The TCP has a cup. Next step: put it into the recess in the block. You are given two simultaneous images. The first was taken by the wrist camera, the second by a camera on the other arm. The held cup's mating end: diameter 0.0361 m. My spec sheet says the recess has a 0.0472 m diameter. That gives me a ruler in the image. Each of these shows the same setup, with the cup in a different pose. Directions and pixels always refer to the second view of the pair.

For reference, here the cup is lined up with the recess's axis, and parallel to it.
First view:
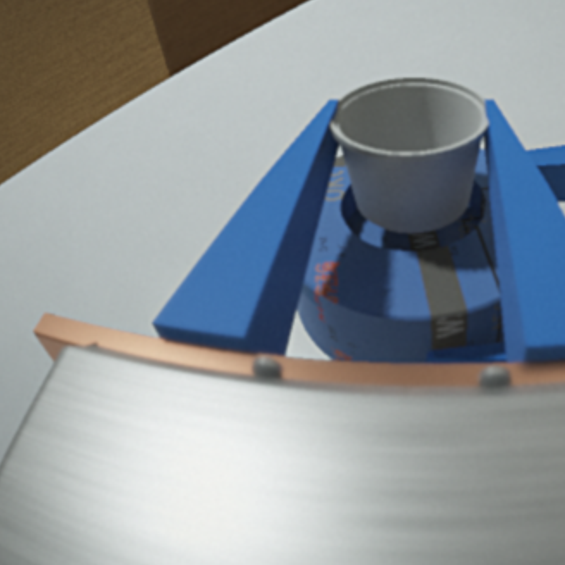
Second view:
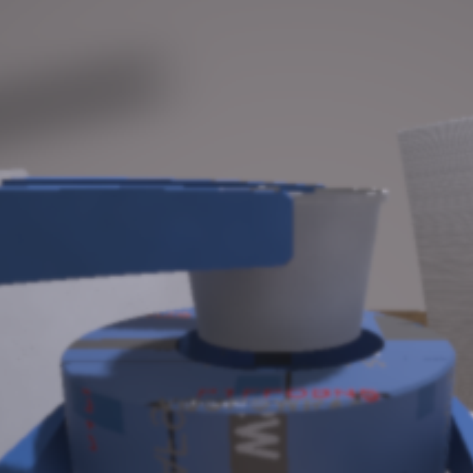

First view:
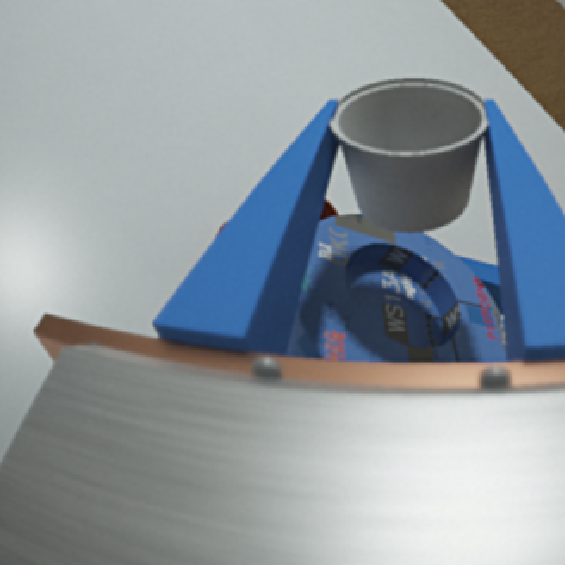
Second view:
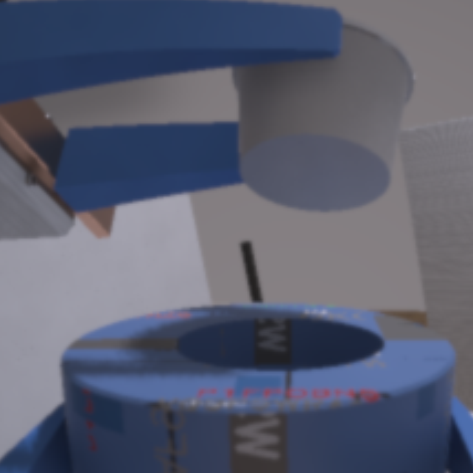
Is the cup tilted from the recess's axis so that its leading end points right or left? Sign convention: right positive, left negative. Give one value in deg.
-5
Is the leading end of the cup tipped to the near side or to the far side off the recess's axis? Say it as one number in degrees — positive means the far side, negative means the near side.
-31
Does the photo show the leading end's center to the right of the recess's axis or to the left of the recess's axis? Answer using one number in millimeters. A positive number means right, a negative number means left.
8.2
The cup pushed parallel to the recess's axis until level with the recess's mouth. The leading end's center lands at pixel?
(314,323)
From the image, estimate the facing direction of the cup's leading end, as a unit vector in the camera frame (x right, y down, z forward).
[-0.08, 0.96, -0.25]

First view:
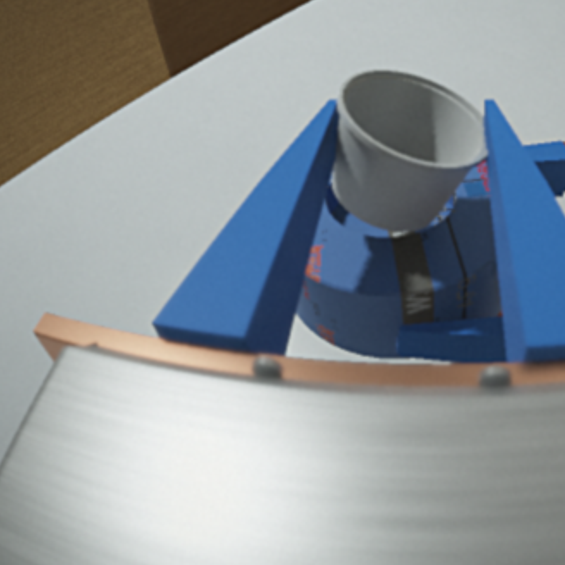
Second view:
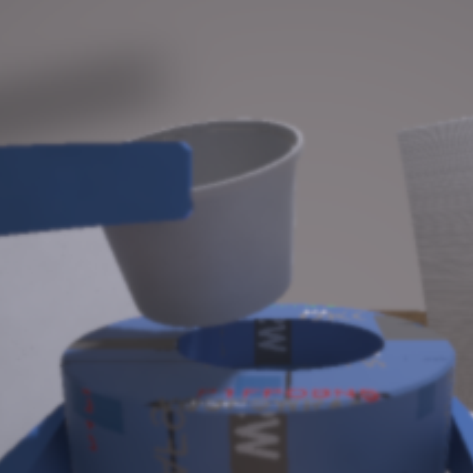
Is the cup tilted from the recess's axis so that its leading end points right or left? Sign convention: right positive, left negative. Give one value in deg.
8
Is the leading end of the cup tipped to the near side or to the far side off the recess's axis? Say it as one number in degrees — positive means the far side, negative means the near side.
19
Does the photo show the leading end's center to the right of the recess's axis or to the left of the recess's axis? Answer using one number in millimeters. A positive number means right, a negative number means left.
-14.7
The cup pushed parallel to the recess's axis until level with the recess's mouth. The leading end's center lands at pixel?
(214,338)
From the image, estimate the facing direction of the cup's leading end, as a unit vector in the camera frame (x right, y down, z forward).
[0.11, 0.80, 0.59]

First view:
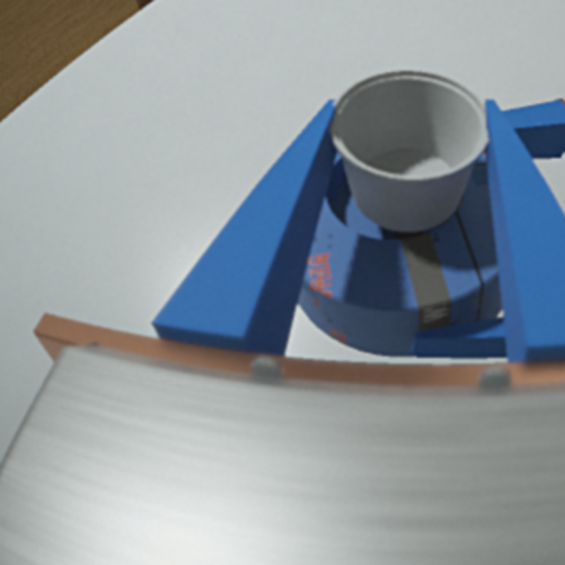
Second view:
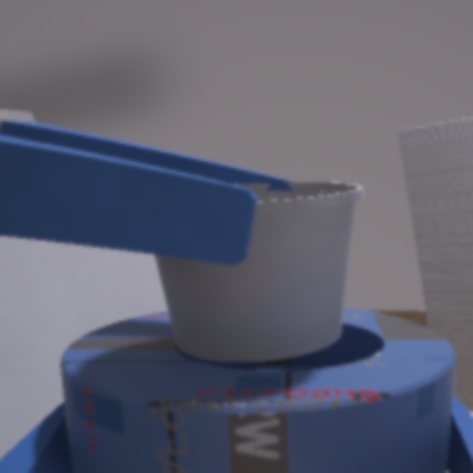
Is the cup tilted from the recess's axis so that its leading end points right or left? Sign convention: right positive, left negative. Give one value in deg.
3
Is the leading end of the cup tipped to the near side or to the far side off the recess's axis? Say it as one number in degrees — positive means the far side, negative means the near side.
3
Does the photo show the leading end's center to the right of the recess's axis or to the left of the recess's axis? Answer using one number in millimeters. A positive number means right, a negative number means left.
-4.7
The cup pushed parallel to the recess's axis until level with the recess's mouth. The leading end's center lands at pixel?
(258,344)
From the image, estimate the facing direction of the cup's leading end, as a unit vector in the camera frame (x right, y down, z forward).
[0.05, 0.94, 0.34]
